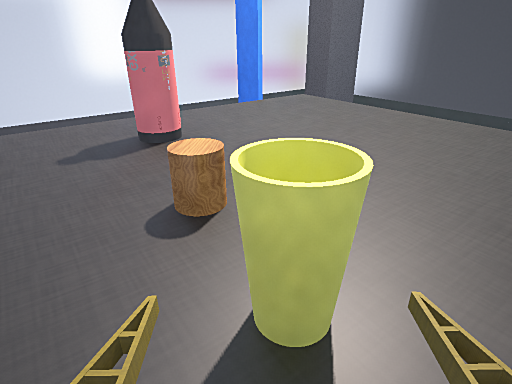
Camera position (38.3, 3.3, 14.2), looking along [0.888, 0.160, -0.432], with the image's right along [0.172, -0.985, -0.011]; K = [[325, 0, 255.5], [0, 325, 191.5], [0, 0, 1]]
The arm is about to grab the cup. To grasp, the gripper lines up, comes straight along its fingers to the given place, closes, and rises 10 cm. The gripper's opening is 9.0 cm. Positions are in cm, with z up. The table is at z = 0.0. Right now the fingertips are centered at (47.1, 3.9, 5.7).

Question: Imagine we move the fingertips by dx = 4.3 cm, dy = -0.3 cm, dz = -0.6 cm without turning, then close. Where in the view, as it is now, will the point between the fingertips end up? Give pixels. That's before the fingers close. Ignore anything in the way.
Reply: (298, 247)

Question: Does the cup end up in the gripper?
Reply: Yes
